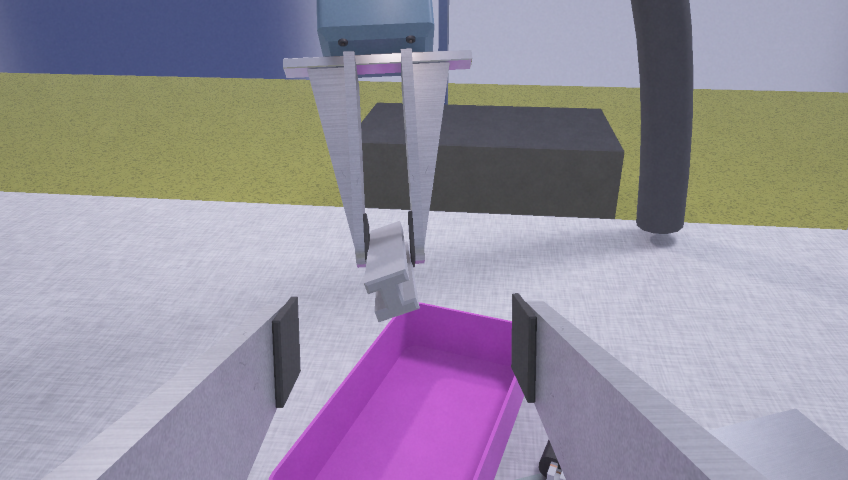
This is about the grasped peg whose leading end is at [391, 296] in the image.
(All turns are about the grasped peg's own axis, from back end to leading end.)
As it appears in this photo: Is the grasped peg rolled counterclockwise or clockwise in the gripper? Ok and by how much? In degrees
Counterclockwise, 16 degrees
